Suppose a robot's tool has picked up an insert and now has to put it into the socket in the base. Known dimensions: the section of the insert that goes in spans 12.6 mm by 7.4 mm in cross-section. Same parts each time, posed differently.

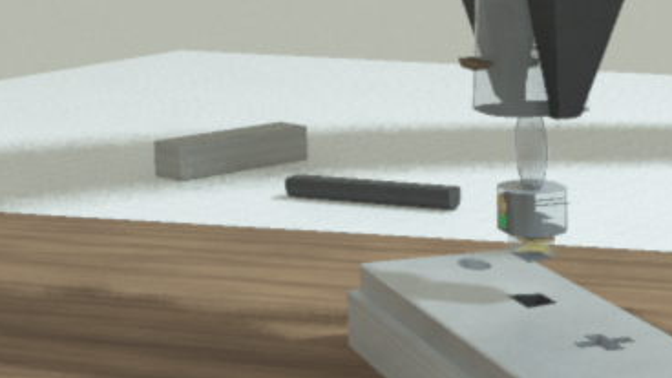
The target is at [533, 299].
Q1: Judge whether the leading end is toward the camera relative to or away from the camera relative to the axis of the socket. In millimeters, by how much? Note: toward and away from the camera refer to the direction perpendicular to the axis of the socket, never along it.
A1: 0.0 mm
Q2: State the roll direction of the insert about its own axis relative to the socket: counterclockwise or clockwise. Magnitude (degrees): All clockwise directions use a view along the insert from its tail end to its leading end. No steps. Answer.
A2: 0°
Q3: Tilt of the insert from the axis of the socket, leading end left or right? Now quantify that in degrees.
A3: 0°
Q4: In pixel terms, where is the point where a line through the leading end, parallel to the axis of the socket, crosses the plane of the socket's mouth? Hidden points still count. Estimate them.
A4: [533, 299]

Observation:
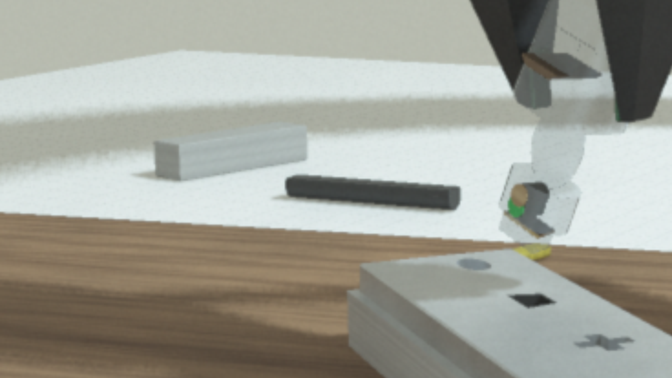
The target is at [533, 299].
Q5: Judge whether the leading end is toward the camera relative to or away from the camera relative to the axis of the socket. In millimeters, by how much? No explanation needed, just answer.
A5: away, 14.2 mm
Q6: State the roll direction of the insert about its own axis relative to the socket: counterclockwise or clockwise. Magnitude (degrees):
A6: counterclockwise, 22°
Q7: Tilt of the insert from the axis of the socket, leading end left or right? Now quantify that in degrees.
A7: left, 18°
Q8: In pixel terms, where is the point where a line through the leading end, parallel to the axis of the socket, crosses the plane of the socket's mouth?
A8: [526, 285]

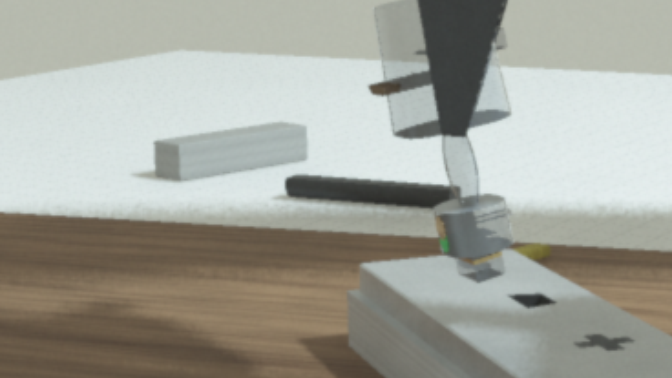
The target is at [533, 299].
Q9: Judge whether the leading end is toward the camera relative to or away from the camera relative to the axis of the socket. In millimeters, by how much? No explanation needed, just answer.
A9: toward, 19.6 mm
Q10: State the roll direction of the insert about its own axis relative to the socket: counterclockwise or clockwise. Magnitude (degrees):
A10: 0°
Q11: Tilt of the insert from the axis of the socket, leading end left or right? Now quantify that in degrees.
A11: right, 10°
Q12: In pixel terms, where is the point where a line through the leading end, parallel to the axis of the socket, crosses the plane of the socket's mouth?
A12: [484, 322]

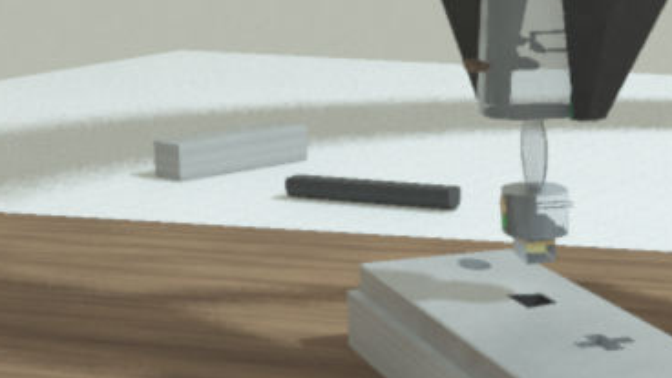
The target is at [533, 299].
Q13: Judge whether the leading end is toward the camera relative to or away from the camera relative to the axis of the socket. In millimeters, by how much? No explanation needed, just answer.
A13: away, 1.4 mm
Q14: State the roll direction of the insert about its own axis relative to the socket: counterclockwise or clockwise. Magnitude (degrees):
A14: clockwise, 9°
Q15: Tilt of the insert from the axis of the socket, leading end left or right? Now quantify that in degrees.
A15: 0°
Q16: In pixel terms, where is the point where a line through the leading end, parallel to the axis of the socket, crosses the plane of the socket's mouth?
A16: [535, 298]

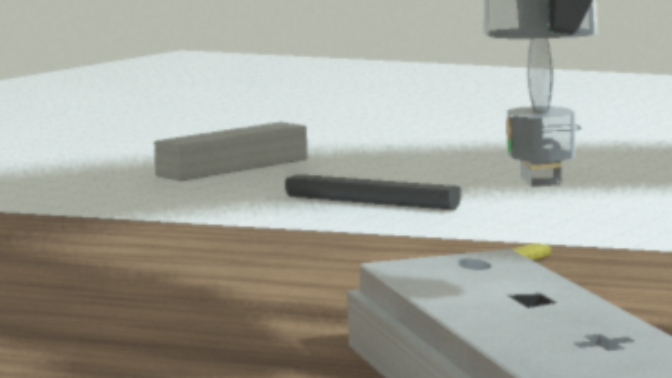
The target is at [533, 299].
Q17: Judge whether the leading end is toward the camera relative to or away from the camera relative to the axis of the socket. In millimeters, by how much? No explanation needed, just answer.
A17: toward, 0.2 mm
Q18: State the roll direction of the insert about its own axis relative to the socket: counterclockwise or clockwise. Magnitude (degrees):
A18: clockwise, 11°
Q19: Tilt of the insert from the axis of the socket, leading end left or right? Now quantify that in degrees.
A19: 0°
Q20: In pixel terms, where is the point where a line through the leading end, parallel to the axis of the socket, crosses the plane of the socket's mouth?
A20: [542, 299]

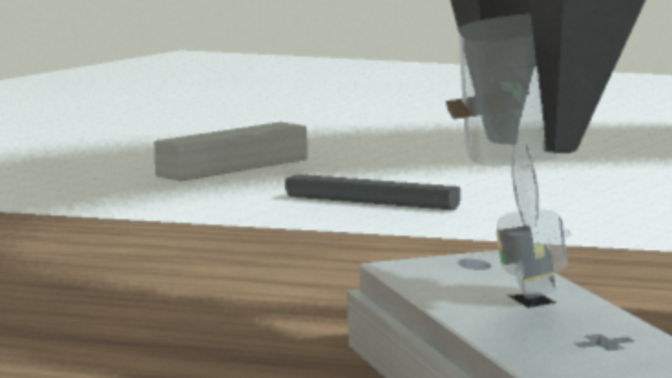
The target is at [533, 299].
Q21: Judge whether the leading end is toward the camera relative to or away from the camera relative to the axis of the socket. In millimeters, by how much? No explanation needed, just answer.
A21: away, 1.6 mm
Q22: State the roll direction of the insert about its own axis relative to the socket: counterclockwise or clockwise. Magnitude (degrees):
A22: clockwise, 11°
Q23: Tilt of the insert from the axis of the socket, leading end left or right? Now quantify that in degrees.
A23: right, 5°
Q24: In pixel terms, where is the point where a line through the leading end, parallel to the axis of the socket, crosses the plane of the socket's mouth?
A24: [536, 298]

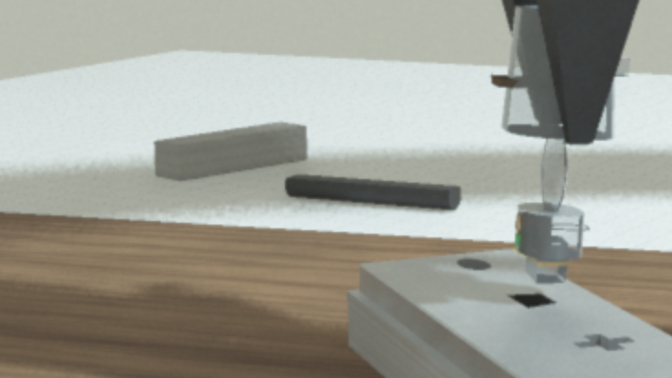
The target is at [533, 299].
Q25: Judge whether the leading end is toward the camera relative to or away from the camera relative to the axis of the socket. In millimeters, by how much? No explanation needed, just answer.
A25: away, 1.6 mm
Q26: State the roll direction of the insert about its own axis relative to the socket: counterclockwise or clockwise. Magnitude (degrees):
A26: clockwise, 11°
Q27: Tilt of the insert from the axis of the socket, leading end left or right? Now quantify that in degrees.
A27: left, 5°
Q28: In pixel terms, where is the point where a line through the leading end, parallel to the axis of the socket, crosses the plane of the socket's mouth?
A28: [546, 298]

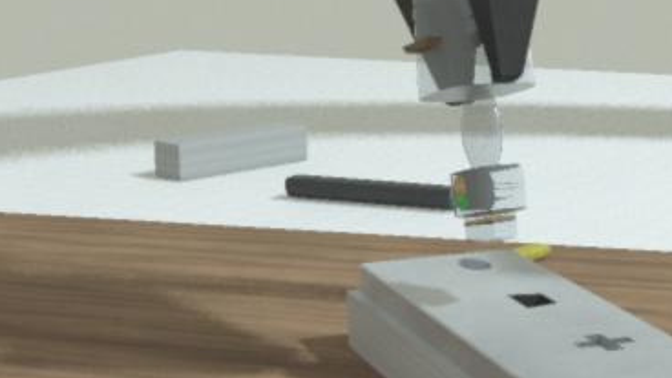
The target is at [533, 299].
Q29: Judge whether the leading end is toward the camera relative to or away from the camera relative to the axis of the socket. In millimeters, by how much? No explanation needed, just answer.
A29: toward, 4.5 mm
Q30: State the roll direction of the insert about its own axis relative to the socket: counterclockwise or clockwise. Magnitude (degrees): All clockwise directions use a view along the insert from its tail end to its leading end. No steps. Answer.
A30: counterclockwise, 12°
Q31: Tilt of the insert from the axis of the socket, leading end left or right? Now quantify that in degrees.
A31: right, 6°
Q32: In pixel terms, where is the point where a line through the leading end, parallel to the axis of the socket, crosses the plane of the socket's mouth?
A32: [495, 304]
